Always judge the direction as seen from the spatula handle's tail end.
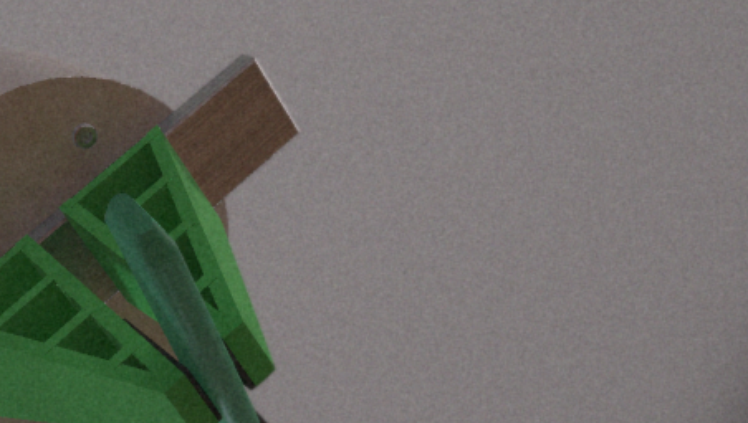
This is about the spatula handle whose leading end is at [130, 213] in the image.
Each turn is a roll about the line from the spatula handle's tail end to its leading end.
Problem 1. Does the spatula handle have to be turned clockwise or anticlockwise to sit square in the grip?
clockwise
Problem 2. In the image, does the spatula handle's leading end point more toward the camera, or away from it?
toward
